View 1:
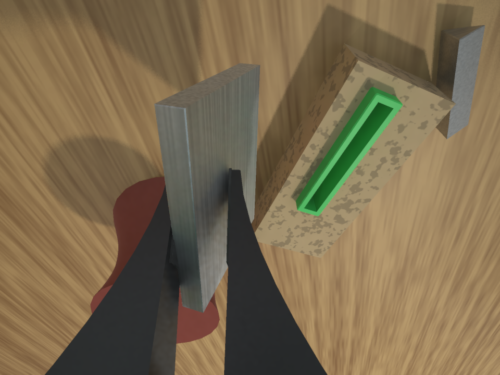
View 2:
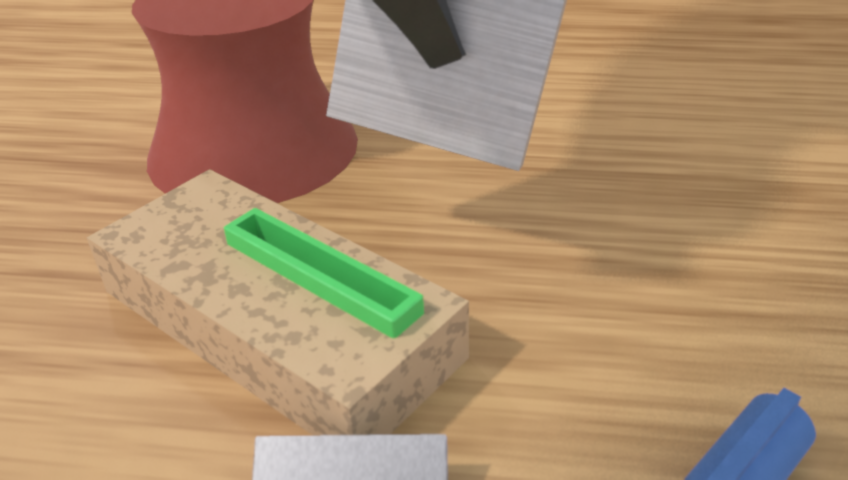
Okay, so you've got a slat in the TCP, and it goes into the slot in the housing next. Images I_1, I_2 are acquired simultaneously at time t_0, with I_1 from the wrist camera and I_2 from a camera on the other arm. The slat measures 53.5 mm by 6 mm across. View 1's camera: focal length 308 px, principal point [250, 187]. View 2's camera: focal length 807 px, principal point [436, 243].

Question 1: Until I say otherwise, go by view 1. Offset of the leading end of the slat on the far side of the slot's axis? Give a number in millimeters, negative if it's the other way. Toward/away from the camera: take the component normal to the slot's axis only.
-25.4

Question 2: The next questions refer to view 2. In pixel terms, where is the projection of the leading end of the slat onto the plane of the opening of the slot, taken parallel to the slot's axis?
[425, 185]

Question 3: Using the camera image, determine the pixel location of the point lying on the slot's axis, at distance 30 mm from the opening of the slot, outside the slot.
[302, 154]

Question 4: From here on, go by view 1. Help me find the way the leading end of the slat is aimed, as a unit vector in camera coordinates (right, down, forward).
[0.32, -0.49, 0.81]

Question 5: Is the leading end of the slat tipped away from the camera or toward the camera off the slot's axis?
away

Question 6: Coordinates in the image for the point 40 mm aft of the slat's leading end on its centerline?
[189, 221]

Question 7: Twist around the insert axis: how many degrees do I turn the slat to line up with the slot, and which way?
21.4°, clockwise

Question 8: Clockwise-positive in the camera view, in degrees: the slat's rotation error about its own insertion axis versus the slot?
-21.4°

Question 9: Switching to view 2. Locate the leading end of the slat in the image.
[423, 141]

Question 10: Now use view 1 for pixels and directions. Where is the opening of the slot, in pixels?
[343, 164]

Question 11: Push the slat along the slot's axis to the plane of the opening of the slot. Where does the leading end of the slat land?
[248, 129]

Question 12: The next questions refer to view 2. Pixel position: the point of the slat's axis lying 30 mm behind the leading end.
[448, 27]

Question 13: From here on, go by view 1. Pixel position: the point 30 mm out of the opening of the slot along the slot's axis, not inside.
[364, 219]

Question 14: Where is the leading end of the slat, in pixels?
[248, 150]

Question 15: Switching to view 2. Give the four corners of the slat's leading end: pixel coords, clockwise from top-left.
[326, 116], [334, 112], [522, 166], [518, 171]

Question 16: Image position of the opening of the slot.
[317, 258]

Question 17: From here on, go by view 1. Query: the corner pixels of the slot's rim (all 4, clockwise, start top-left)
[378, 102], [393, 108], [316, 212], [303, 208]
